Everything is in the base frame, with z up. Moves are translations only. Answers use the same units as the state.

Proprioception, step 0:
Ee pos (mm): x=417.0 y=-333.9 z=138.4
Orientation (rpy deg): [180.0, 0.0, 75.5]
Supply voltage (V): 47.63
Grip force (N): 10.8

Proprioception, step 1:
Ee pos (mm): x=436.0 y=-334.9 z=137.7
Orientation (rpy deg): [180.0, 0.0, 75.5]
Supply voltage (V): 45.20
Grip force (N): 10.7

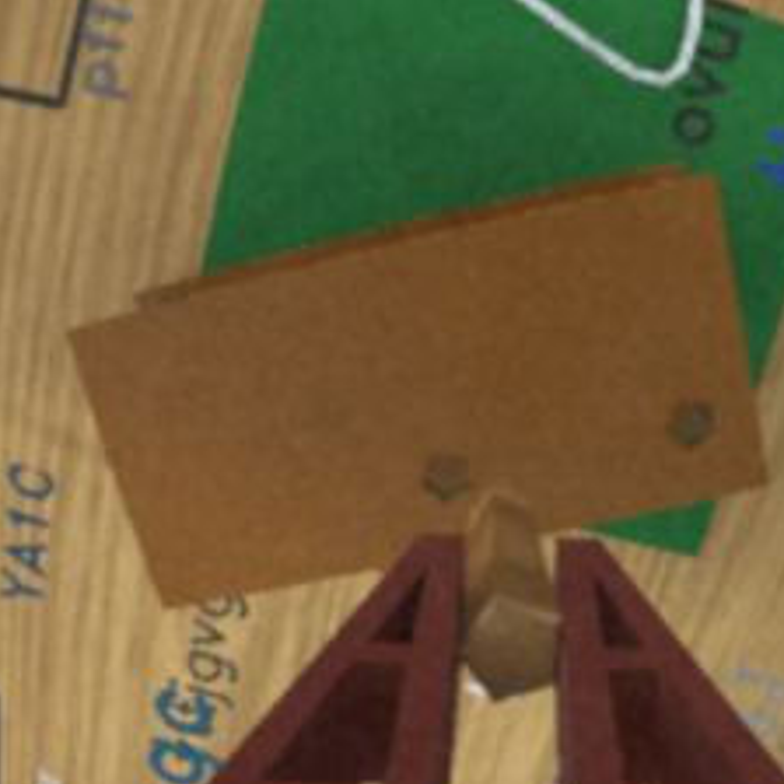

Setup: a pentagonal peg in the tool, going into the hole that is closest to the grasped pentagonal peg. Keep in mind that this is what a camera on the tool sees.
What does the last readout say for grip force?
10.7 N

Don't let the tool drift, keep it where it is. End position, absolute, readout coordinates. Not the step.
x=436.0 y=-334.9 z=137.7
